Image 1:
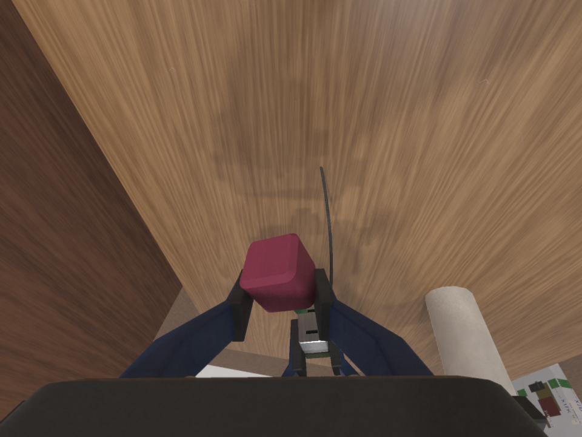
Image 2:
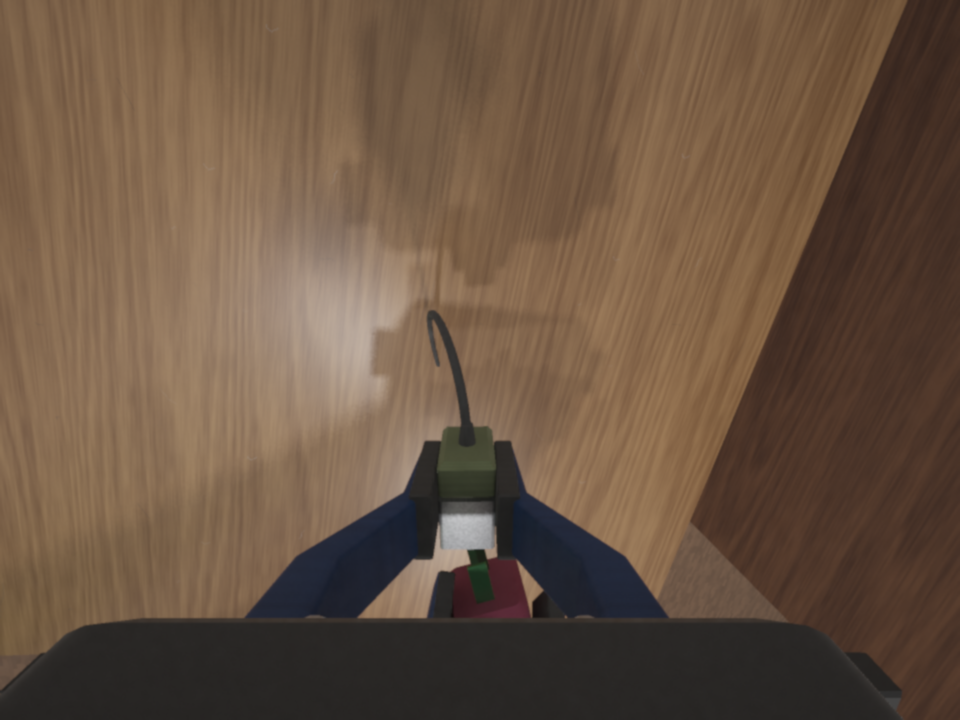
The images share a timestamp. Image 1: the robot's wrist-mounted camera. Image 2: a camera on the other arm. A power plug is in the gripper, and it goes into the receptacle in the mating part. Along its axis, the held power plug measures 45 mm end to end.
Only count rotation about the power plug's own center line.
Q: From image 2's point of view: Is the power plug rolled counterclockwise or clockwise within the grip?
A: Counterclockwise

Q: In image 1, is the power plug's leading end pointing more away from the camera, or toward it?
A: Away
